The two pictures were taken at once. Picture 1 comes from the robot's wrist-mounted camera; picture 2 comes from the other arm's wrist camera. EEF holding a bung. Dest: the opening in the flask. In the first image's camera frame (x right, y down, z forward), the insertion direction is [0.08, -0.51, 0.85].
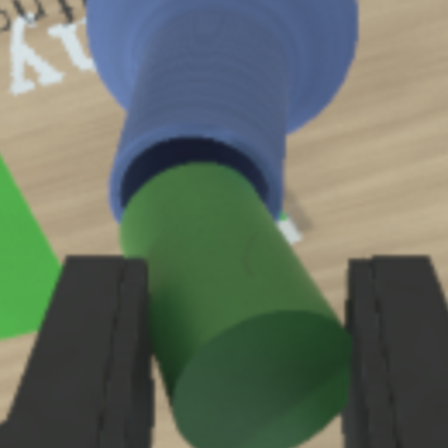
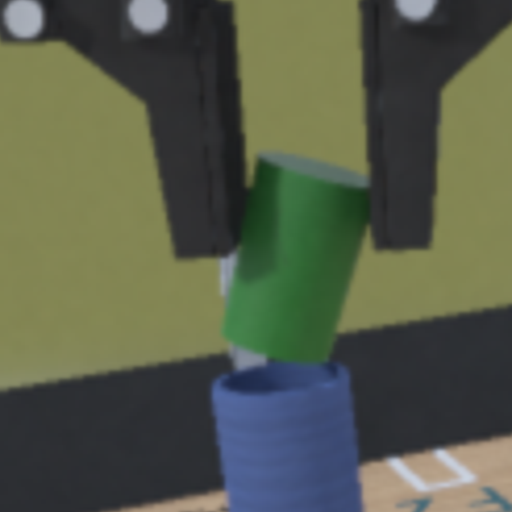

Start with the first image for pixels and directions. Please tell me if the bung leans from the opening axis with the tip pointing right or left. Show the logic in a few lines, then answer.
Tip at (190, 225)
20 mm back along its center line: (250, 353)
If it were straight, that would be at (169, 362)
The difference has a component of 79.6 px right
At about 11.34 px/mm, that's 79.6 / 11.34 = 7.0 mm
Its rear end leans asin(7.0 / 20) = 20° that way, so its tip points left
Answer: Left

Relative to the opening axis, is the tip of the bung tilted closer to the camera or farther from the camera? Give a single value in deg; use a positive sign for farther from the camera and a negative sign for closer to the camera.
4
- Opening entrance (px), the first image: (194, 199)
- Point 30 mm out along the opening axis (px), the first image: (162, 408)
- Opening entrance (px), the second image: (279, 376)
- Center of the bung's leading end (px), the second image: (275, 344)
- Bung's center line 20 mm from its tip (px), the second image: (311, 202)
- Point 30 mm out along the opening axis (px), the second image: (251, 156)
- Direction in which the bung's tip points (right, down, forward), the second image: [-0.26, 0.93, 0.27]
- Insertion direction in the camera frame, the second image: [0.10, 0.96, 0.27]
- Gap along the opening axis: 4.5 mm
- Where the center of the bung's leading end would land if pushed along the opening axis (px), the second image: (279, 376)
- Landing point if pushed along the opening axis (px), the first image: (194, 199)
